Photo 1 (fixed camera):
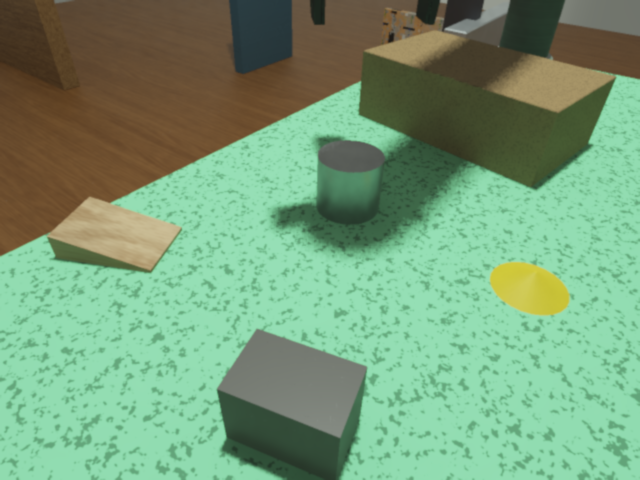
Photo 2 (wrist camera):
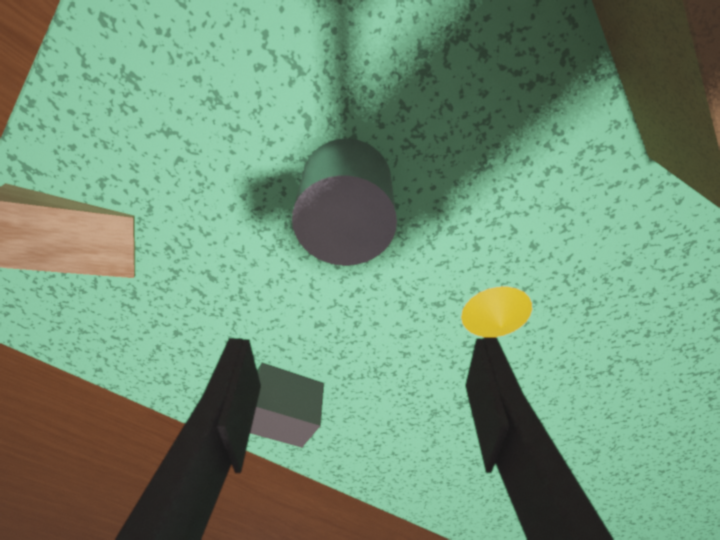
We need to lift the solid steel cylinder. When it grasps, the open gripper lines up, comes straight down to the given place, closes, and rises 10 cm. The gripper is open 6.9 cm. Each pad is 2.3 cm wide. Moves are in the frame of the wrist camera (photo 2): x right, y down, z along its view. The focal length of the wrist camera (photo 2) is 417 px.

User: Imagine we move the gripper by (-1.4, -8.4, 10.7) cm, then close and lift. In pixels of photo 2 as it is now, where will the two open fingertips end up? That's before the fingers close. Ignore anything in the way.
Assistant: (278, 177) and (397, 176)

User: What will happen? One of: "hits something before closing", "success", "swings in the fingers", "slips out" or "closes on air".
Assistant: success

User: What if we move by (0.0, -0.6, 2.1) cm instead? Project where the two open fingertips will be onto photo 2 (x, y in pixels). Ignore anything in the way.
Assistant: (270, 333) and (455, 332)

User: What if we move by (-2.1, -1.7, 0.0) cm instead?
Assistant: (190, 309) and (403, 308)

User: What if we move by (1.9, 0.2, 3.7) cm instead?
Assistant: (324, 347) and (491, 346)
